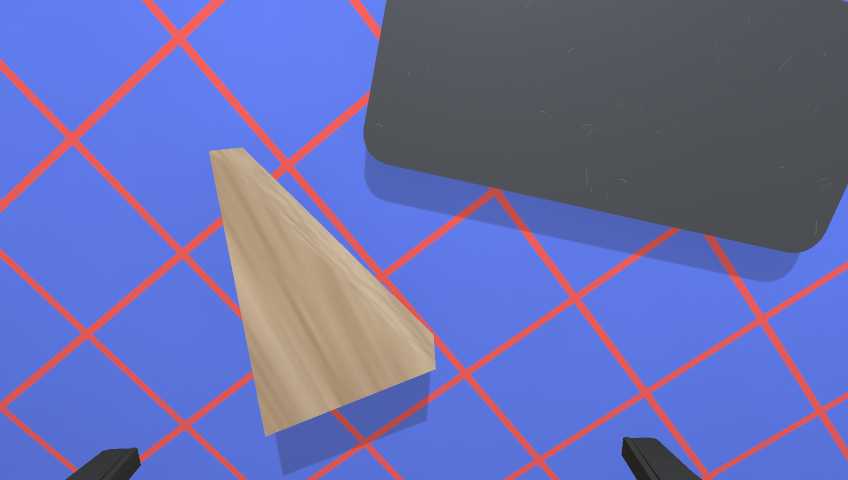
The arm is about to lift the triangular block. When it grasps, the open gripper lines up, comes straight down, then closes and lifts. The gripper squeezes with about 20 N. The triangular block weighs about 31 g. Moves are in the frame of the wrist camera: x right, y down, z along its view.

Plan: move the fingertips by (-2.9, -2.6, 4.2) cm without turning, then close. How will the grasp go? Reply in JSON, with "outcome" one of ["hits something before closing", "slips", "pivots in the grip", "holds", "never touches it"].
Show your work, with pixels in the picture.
Open fingertips: (135, 307) and (467, 300)
Their height above the table: 1.0 cm
Way in: clear.
The fingers overlap it by 1.3 cm from their tips.
Width at the pads: 3.9 cm
Once gripped, the pads press on it about 20° from head-on.
Weight: about 31 g
Center of mass: (315, 312), 0.4 cm horizontally from the middle of where it's gripped
The pads can hold that.
Answer: {"outcome": "holds"}

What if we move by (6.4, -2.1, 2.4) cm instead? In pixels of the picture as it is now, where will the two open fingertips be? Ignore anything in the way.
(432, 334) and (816, 326)

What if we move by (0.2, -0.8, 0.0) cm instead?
(151, 418) and (632, 408)

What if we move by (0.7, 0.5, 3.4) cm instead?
(239, 414) and (593, 406)

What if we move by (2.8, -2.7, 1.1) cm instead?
(284, 323) and (714, 314)

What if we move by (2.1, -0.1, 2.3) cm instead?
(272, 408) and (657, 400)

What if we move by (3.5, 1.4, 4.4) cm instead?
(338, 431) and (667, 424)
